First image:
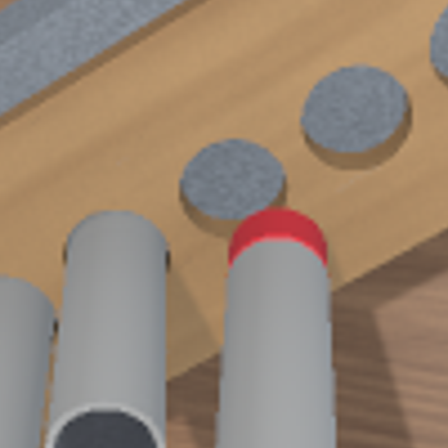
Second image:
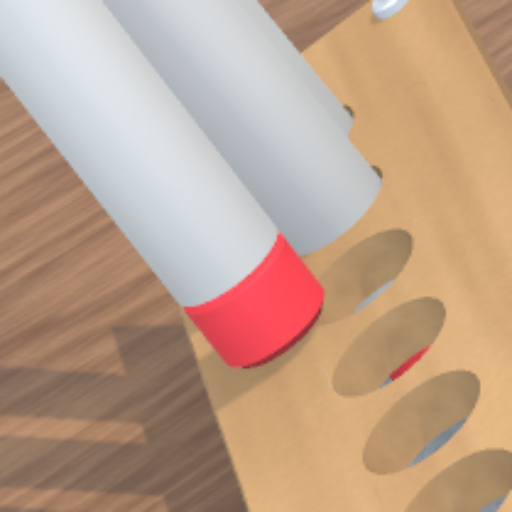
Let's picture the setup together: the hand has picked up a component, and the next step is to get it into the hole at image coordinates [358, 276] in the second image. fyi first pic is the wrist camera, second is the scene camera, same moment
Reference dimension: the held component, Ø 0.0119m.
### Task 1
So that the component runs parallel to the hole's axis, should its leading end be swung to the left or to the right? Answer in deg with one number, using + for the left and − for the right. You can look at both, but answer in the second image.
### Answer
-2
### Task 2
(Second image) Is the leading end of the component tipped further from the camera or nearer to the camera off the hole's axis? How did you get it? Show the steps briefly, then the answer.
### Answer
If it were straight, the component would be seen about 66° from end-on
It's seen about 69° from end-on
Its back end leans 69 - 66 = 3° further from the camera, so its leading end points nearer to the camera
Answer: Nearer
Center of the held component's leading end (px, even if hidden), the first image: (278, 248)
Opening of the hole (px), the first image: (233, 190)
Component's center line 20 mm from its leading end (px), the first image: (277, 334)
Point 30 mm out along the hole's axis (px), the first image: (244, 318)
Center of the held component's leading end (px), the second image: (280, 333)
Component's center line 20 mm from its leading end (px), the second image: (158, 177)
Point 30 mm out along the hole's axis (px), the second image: (172, 51)
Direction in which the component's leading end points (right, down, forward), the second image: [0.61, 0.75, 0.25]
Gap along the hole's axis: 0.5 mm
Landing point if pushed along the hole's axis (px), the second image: (283, 336)
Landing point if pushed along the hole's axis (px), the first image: (277, 246)
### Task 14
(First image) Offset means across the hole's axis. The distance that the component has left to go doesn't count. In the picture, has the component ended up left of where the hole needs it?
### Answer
No
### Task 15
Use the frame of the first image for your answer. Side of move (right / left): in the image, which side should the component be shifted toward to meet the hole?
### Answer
Left
